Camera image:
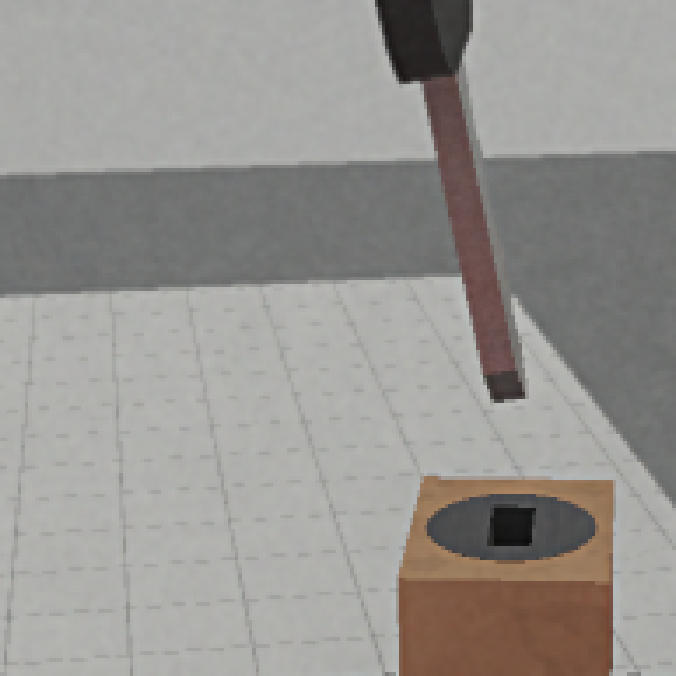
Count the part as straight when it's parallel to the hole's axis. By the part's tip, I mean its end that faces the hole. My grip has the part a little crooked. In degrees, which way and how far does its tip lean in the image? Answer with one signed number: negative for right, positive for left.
-11°
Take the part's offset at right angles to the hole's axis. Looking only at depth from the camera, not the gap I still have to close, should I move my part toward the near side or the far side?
Toward the far side.
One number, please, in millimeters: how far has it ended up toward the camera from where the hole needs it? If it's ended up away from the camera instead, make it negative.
+2 mm
